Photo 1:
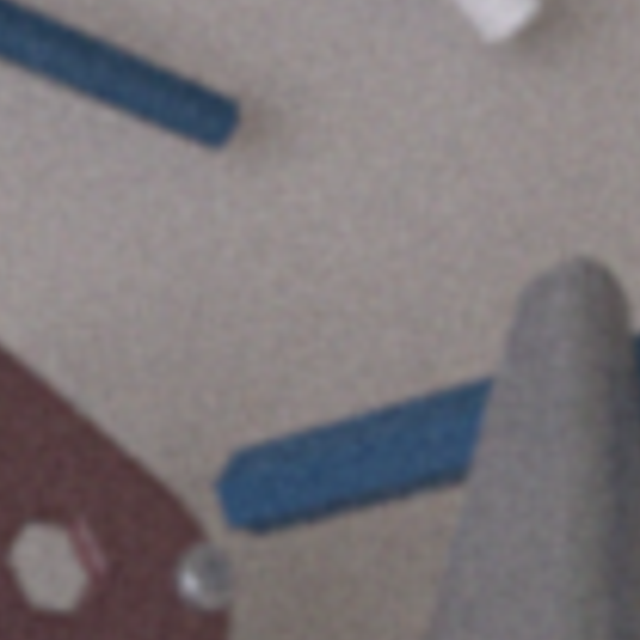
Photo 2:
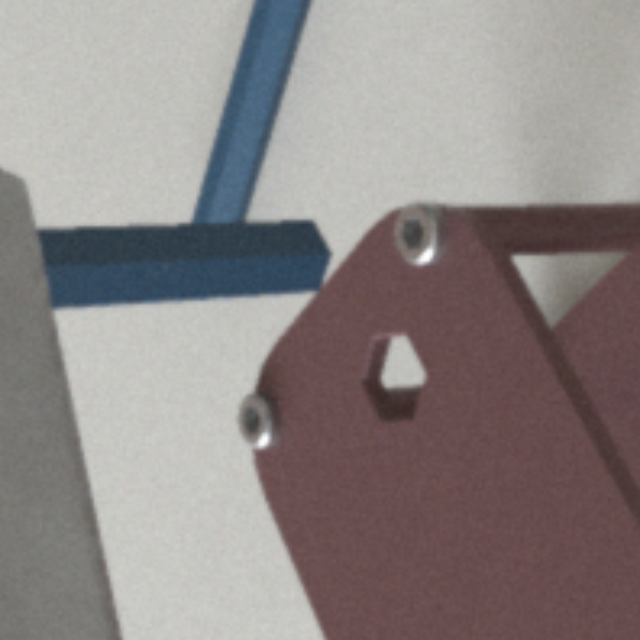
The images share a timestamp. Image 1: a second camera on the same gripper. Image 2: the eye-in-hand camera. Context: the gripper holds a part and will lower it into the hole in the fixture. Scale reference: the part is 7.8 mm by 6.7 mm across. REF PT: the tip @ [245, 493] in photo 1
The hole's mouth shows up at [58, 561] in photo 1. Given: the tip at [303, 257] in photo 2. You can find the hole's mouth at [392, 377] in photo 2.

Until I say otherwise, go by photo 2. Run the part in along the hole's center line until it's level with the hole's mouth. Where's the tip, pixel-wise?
[396, 254]

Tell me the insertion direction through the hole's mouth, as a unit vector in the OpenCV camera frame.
[0.90, -0.02, 0.44]

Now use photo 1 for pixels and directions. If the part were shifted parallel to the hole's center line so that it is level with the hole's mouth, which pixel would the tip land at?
[166, 537]

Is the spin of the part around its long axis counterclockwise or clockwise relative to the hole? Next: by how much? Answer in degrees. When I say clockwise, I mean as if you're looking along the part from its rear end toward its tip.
2° clockwise

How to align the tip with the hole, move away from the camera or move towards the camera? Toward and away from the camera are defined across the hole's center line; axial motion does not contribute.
Towards

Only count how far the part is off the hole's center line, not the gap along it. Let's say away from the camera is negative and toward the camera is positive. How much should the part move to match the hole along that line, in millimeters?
+11.7 mm

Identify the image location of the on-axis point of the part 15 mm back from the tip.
[368, 459]

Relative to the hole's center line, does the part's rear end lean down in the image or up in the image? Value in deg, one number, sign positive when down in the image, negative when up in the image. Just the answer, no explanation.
10

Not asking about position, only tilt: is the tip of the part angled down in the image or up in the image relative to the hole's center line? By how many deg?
10° up

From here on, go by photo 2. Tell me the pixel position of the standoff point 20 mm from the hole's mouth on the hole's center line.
[220, 389]

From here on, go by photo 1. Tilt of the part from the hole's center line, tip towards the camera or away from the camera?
Away

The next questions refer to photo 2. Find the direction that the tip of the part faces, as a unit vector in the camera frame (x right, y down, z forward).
[0.81, -0.03, 0.59]

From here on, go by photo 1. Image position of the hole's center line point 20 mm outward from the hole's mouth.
[205, 477]

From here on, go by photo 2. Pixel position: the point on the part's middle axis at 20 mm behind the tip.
[143, 265]
